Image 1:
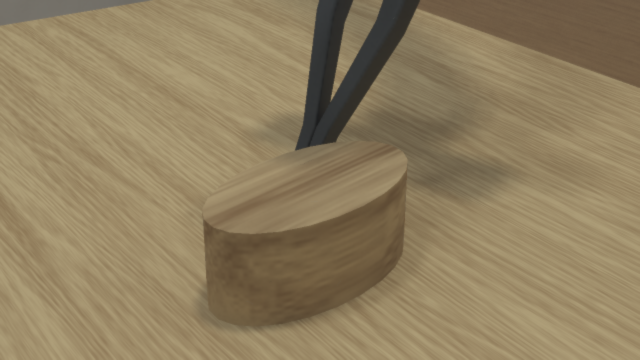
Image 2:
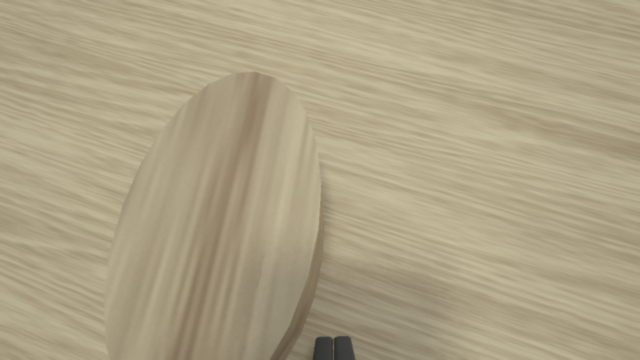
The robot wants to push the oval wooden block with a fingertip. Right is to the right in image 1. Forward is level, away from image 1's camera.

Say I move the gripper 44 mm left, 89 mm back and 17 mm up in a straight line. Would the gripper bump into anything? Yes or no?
Yes
